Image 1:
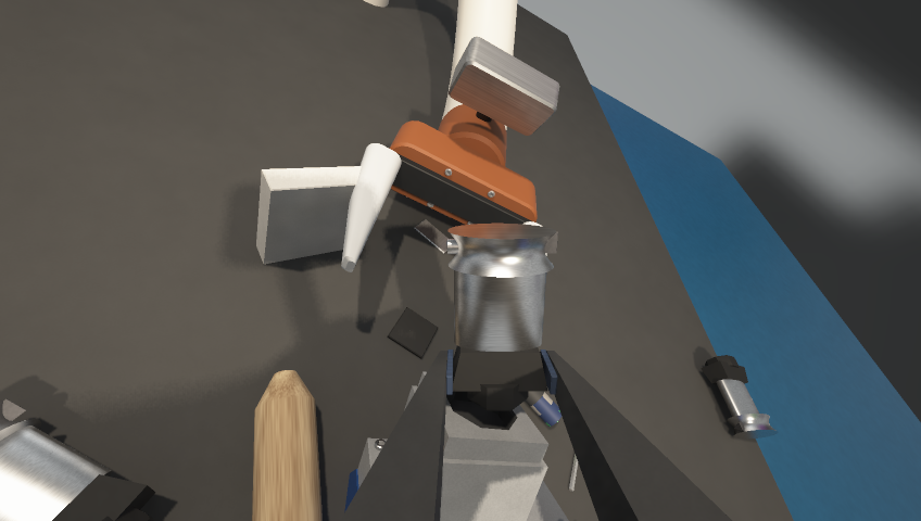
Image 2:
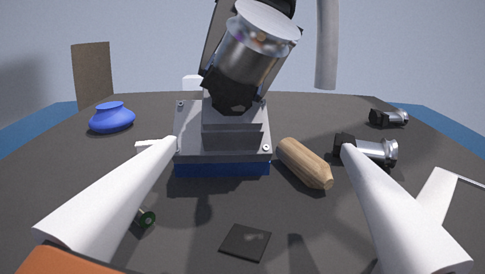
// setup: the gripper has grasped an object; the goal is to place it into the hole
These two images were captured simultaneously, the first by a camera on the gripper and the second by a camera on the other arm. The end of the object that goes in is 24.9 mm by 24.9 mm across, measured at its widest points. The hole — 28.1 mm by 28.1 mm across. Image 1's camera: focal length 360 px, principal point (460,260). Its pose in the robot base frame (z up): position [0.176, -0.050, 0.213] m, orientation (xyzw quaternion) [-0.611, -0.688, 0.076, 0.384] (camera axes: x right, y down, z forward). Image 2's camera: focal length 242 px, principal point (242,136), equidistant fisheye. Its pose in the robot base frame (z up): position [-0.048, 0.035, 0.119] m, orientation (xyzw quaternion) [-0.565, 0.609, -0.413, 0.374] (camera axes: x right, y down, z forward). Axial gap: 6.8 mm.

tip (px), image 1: (496,391)
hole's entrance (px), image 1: (480,404)
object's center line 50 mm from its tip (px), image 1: (500,280)
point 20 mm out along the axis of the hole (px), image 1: (496,362)
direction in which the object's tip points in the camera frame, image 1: [0.00, 0.96, 0.27]
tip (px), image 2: (225,94)
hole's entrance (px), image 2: (231,99)
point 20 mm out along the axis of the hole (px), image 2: (232,81)
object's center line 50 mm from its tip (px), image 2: (253,43)
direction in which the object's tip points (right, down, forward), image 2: [-0.39, 0.47, 0.79]
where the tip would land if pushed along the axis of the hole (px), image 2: (225,99)
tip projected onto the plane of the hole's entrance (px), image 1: (491,405)
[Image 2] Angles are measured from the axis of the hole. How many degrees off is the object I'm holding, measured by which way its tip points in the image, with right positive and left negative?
-19°
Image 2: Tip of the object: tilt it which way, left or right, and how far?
19° to the right
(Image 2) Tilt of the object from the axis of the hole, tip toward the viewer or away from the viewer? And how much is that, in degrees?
toward, 1°
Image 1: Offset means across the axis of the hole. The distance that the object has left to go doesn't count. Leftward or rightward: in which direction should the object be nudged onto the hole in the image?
Leftward
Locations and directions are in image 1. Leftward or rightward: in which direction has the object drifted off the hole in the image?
Rightward
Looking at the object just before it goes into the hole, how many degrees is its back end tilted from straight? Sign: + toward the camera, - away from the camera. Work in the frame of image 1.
+11°
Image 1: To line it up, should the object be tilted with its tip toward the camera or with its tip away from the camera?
Tilt it 11° with its tip toward the camera.
